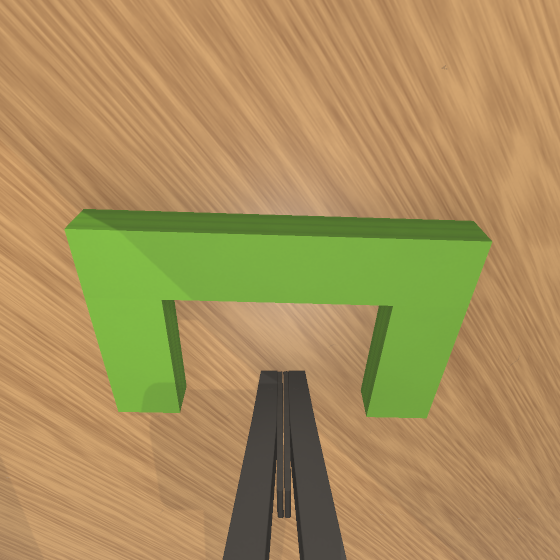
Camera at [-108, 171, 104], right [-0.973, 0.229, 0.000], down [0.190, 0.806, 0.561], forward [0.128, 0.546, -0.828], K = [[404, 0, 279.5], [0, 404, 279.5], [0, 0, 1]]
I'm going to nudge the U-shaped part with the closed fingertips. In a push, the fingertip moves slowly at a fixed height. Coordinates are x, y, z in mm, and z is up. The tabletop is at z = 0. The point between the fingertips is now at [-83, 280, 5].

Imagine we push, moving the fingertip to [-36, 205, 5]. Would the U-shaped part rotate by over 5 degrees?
Yes
